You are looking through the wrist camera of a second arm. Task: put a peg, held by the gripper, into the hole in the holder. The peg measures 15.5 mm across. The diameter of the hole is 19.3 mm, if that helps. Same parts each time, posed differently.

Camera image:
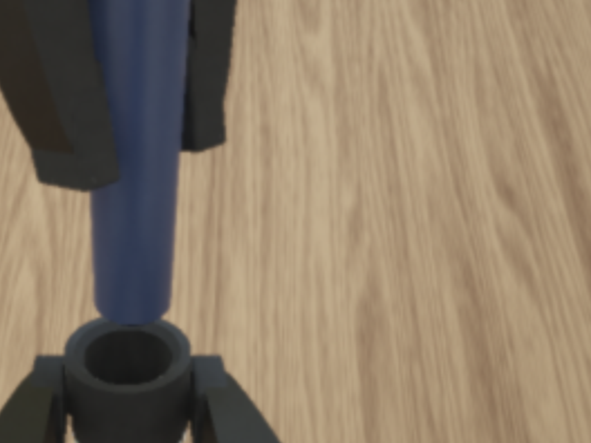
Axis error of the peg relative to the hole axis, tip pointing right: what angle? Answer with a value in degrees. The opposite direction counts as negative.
-1
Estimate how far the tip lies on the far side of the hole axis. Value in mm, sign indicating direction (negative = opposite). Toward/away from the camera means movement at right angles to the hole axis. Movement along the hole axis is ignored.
-1.4
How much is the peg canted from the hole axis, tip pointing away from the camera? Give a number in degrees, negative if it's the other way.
2
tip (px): [132, 308]
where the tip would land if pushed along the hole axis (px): [133, 353]

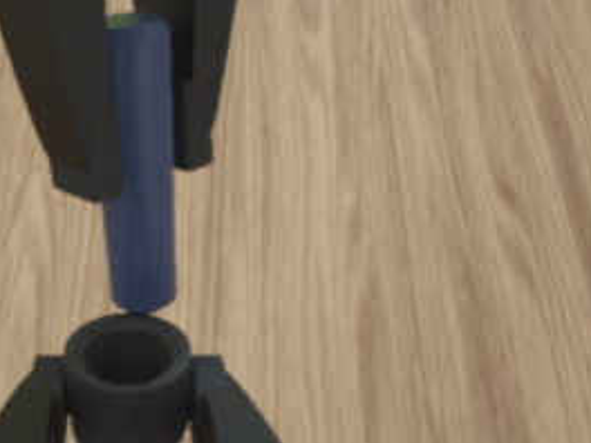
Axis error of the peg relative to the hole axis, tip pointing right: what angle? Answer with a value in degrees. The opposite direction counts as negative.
3
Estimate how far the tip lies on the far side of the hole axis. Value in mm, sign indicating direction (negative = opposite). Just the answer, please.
18.0
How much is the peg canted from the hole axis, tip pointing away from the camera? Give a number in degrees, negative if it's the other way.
-1
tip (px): [144, 300]
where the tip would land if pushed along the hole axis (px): [144, 301]
